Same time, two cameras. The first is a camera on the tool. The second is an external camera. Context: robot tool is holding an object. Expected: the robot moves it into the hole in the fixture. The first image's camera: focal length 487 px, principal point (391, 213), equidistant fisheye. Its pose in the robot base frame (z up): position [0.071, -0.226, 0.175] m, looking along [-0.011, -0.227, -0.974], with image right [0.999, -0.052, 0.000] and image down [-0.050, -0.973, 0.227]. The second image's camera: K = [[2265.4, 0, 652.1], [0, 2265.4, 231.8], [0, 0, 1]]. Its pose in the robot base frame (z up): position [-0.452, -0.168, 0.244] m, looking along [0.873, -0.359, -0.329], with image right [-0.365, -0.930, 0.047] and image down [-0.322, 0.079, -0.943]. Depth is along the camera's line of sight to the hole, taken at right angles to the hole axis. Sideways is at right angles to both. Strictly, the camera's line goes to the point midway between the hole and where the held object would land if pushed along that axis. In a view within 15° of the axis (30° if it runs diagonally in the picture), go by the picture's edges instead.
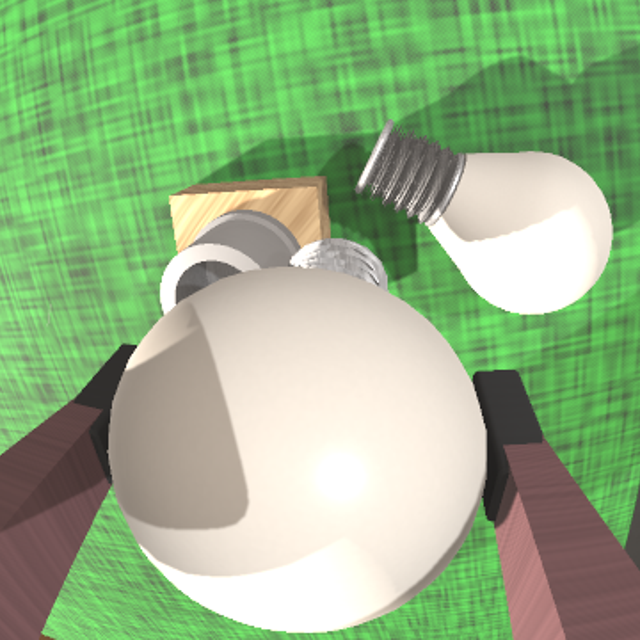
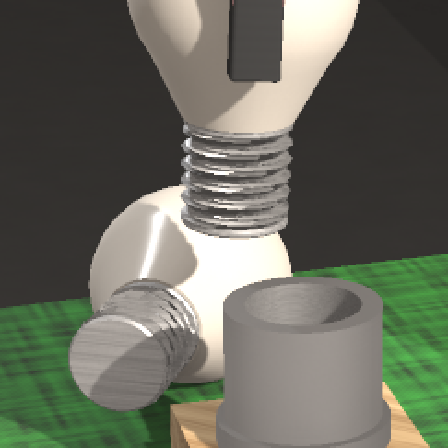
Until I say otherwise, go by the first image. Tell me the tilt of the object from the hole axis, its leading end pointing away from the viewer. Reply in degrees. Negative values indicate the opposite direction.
-2.4

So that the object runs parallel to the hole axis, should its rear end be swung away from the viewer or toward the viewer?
toward

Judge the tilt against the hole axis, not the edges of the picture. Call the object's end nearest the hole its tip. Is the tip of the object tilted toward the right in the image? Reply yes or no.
no

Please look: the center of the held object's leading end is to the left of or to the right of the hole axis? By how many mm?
24.2 mm right

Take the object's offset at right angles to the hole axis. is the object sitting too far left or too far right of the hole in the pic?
too far right

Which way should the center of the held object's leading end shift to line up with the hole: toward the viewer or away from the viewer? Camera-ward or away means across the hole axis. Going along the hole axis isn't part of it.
away
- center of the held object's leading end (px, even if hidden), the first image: (336, 284)
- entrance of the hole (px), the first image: (217, 305)
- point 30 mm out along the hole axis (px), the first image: (175, 357)
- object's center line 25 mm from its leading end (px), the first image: (323, 336)
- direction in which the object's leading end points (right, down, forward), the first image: [0.00, -0.28, 0.96]
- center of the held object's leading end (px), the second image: (234, 222)
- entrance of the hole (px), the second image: (303, 303)
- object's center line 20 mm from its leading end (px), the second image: (237, 141)
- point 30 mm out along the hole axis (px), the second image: (302, 178)
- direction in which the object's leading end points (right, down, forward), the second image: [-0.09, 0.95, 0.31]
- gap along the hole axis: 8.2 mm
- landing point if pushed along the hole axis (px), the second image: (234, 255)
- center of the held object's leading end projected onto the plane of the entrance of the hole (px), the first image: (339, 273)

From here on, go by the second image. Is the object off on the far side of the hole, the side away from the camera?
Yes

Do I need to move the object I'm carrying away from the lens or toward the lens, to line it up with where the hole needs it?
I need to move it toward the lens.
